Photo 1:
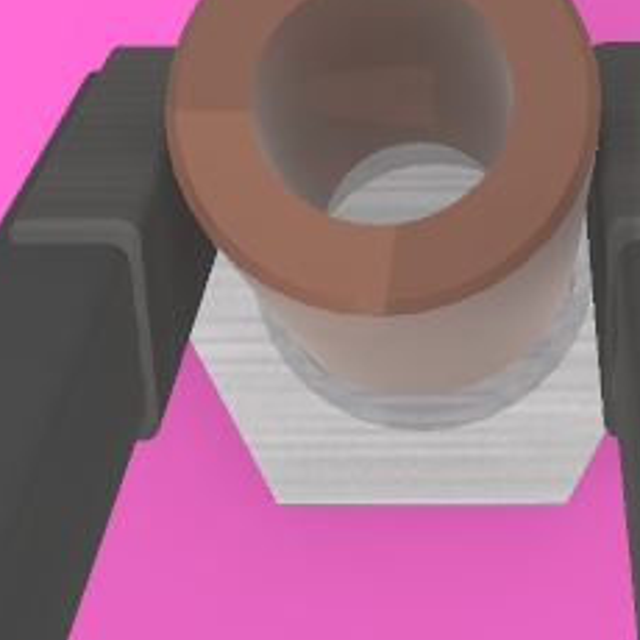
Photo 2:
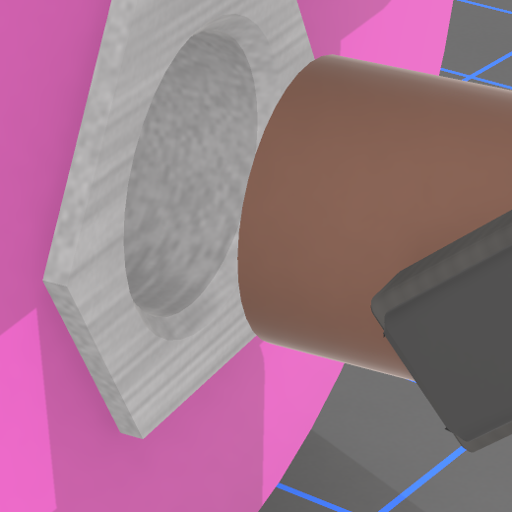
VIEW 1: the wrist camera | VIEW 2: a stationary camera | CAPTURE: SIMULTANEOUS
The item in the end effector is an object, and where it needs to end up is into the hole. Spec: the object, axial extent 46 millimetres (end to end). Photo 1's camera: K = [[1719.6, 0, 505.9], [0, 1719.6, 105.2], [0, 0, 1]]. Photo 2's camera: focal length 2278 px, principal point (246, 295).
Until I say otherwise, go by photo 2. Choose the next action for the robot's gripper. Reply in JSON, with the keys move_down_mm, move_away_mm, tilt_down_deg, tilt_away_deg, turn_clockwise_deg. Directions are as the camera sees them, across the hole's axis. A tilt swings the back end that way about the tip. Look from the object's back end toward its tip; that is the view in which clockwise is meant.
{"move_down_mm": 0.1, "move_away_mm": 0.0, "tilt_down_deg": 0, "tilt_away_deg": 0, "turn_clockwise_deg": 0}
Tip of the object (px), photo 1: (418, 234)
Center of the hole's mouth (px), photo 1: (424, 257)
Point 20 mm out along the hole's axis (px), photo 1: (412, 214)
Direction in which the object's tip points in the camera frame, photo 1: [0.00, 0.28, 0.96]
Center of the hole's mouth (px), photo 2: (207, 178)
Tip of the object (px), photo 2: (306, 200)
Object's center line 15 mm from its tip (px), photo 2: (440, 231)
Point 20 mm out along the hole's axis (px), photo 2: (381, 218)
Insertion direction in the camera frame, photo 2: [-0.89, -0.22, 0.40]
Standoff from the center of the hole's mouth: 11.6 mm
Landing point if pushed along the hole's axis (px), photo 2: (207, 177)
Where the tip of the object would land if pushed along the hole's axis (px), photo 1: (424, 257)
